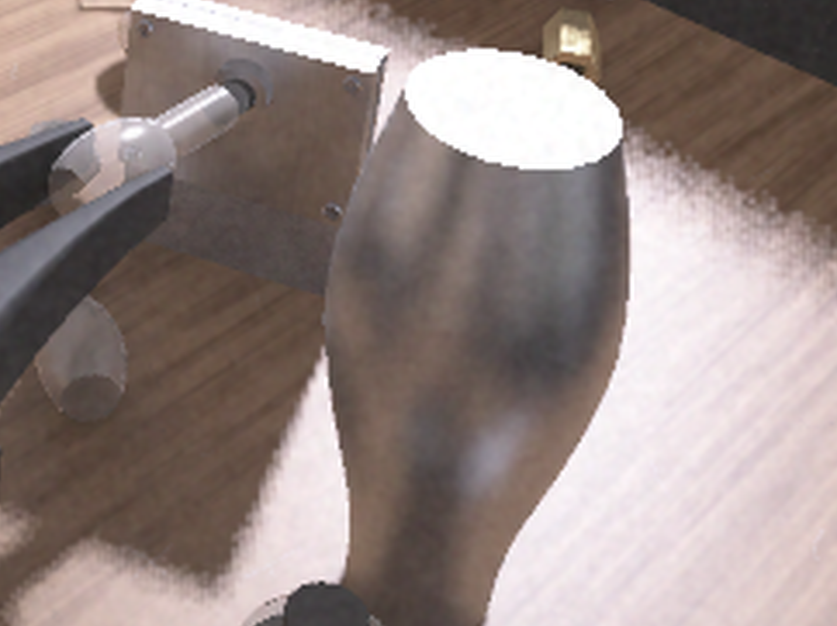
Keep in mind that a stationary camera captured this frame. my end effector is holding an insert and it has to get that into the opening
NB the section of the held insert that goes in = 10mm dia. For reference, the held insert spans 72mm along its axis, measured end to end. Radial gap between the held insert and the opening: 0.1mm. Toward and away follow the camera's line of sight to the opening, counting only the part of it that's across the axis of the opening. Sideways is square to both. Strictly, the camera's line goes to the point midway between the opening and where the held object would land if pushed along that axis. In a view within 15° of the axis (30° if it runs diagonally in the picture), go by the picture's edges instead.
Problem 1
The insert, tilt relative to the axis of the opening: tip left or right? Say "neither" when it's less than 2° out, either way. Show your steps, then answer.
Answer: Tip at (236,97)
50 mm back along its center line: (124,164)
If it were straight, that would be at (176,185)
The difference has a component of 55.0 px left
At about 3.65 px/mm, that's 55.0 / 3.65 = 15.1 mm
Its rear end leans asin(15.1 / 50) = 18° that way, so its tip points right
Final answer: right
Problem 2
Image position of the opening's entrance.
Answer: (238,94)
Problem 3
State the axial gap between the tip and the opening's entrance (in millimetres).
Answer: 1.7
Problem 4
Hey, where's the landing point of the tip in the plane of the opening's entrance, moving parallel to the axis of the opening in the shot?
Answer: (238,94)
